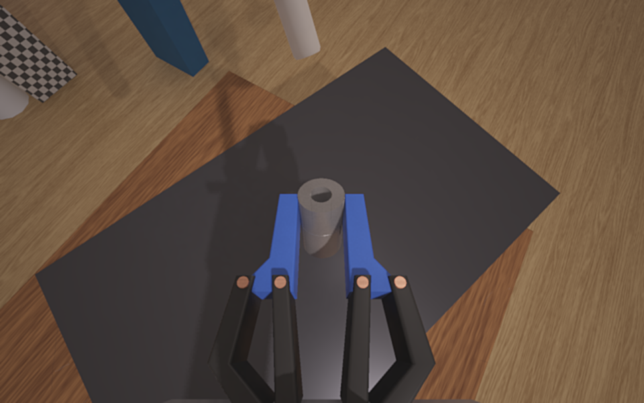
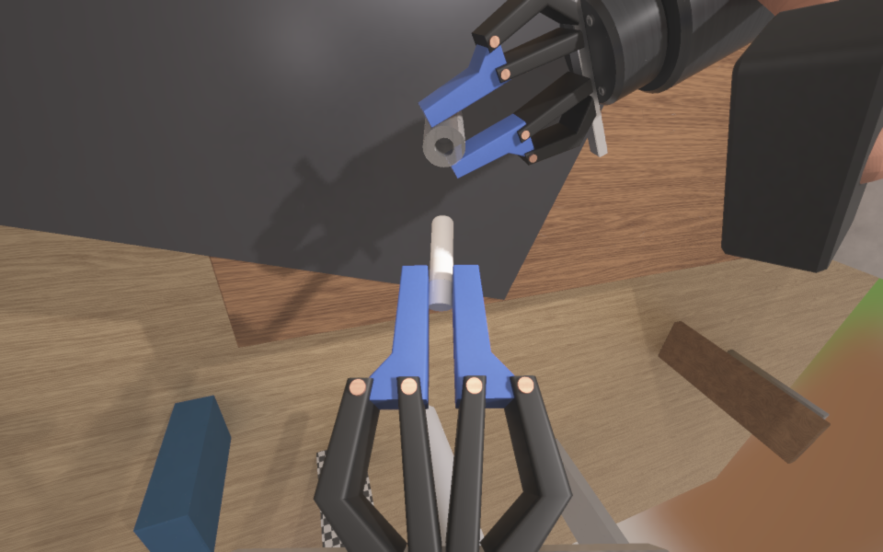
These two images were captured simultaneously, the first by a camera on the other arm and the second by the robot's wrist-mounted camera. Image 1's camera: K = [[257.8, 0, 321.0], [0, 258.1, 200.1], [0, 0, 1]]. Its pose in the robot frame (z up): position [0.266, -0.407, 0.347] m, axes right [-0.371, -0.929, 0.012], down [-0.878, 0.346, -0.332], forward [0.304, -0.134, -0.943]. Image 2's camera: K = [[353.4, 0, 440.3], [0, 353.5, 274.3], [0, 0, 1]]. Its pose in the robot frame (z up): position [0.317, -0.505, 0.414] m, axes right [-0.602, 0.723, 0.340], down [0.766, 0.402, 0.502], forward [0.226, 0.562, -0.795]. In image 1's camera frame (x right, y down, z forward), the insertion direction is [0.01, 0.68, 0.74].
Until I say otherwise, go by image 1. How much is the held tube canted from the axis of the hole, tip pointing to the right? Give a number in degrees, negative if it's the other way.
+17

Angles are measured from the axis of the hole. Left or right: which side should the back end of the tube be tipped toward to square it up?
Right

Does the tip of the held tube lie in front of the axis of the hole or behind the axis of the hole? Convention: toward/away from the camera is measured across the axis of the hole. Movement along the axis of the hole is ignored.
behind

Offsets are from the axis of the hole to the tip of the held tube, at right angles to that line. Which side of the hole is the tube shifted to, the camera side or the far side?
The far side, 3 mm.

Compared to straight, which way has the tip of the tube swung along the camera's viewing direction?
Toward the camera

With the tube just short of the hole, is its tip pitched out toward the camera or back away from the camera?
Out toward the camera
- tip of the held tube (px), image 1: x=307, y=55
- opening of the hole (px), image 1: x=321, y=194
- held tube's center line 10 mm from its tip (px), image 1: x=296, y=18
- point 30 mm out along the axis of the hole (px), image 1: x=320, y=142
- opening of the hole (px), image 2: x=444, y=147
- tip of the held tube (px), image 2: x=442, y=221
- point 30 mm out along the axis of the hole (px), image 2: x=444, y=175
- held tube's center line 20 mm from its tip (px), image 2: x=441, y=263
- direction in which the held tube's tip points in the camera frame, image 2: [0.03, -0.91, 0.42]
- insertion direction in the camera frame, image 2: [0.00, -0.70, 0.71]
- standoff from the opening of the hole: 61 mm
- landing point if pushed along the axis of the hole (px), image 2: x=442, y=154
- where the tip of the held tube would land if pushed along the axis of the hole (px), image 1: x=314, y=190

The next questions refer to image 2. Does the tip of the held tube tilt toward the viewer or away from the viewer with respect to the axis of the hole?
toward

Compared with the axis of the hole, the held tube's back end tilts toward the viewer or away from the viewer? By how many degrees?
21° away
